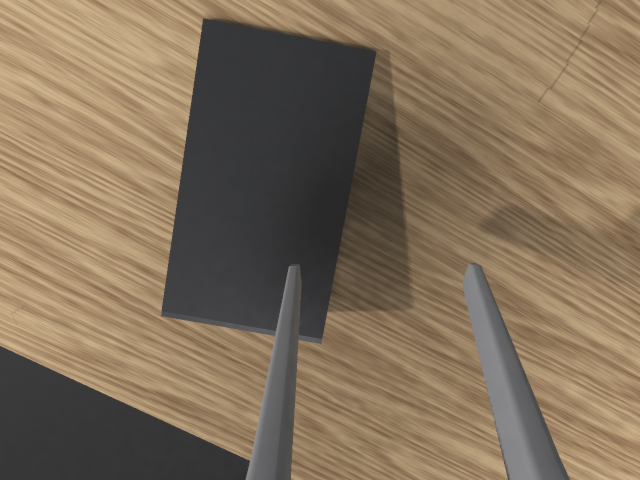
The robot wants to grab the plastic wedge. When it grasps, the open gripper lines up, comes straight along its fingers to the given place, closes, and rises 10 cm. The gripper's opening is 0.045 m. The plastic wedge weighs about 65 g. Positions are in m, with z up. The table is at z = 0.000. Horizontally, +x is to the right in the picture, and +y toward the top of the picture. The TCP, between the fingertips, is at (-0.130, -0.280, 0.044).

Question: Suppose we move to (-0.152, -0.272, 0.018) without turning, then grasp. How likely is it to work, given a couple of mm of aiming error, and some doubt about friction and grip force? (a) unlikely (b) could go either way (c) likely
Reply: a
